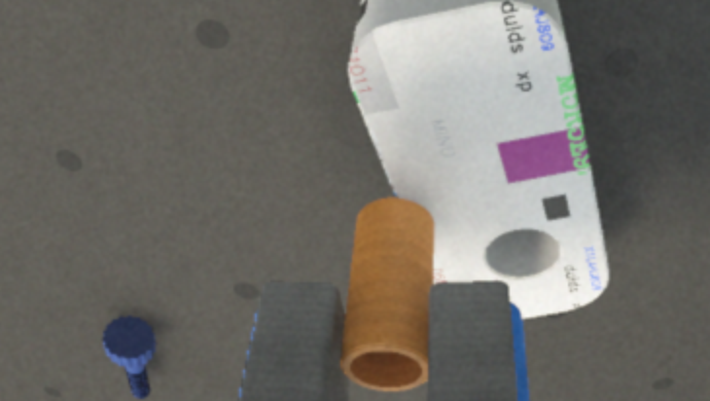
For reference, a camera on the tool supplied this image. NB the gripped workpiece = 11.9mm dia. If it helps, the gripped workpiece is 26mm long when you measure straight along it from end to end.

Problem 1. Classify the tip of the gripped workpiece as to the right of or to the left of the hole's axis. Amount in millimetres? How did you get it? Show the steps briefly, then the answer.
Tip at (395, 224), hole at (522, 255)
Gap along the axis ≈ 1.5 mm
Pushed straight in, it lands at (396, 217)
Its miss has a component of 126.4 px to the left
Scale that way ≈ 6.36 px/mm
Offset = 126.4 / 6.36 = 19.9 mm
Answer: left, 19.9 mm

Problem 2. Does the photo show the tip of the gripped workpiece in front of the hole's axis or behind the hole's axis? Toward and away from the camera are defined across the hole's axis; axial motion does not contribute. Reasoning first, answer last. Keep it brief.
Tip at (395, 224), hole at (522, 255)
Gap along the axis ≈ 1.5 mm
Pushed straight in, it lands at (396, 217)
Its miss has a component of 39.5 px toward the viewer
Scale that way ≈ 4.15 px/mm
Offset = 39.5 / 4.15 = 9.5 mm
Answer: in front
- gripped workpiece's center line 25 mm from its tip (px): (386, 360)
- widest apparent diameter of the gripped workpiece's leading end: 78 px
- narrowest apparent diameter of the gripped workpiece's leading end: 52 px
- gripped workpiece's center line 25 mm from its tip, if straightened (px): (386, 360)
